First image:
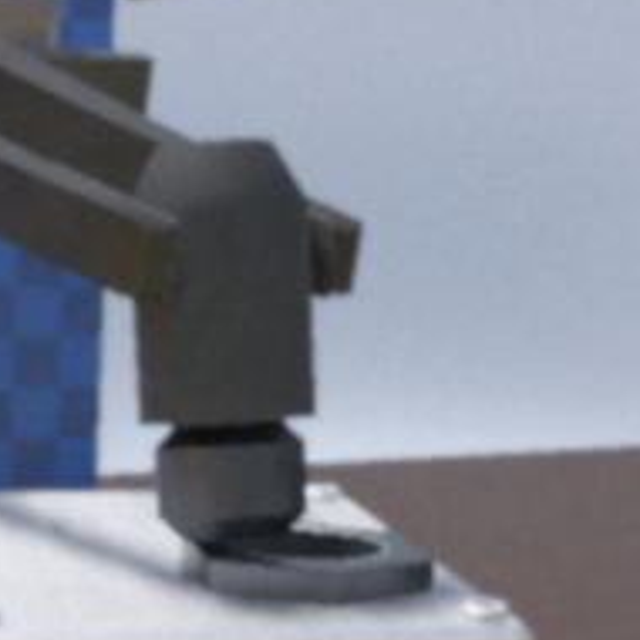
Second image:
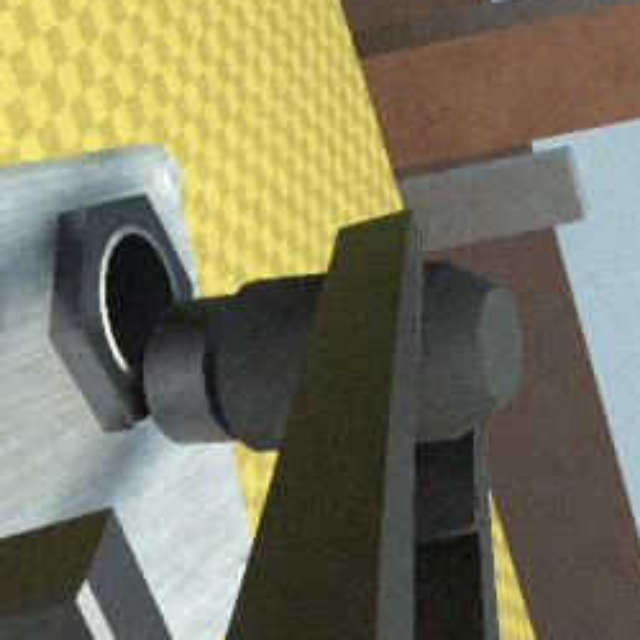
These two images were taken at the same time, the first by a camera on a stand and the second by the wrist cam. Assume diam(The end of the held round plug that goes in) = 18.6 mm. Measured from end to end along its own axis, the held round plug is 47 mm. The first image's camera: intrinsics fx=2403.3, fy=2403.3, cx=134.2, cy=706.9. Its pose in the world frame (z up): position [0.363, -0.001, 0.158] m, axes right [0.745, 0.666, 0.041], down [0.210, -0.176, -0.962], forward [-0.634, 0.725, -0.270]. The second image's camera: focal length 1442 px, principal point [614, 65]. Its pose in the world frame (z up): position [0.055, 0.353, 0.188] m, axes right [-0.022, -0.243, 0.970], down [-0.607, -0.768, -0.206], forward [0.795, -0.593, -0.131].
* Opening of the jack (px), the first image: [305, 544]
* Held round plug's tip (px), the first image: [234, 536]
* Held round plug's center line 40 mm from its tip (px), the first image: [217, 203]
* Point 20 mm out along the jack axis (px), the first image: [315, 383]
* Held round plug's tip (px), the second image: [168, 372]
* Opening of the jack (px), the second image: [142, 305]
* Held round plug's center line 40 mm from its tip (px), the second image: [449, 349]
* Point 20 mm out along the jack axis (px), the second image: [286, 276]
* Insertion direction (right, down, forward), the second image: [-0.97, 0.21, 0.13]
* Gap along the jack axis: 1.2 mm
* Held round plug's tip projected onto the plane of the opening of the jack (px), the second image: [159, 374]
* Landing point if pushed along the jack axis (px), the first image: [233, 546]
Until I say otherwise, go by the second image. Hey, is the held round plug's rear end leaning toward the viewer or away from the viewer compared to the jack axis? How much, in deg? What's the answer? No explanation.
Toward, 8°
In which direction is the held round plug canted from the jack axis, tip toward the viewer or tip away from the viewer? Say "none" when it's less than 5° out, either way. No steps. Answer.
Away
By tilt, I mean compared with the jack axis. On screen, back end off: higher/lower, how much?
Lower, 5°
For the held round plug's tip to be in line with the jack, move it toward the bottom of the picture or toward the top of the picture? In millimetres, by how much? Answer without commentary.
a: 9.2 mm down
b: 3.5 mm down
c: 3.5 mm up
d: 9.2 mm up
d
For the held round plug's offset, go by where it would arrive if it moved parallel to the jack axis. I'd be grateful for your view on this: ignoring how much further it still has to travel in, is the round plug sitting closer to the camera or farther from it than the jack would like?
farther
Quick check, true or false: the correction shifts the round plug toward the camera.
True
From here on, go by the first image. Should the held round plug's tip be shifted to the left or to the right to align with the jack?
Right
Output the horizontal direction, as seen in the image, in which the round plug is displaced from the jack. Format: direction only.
left
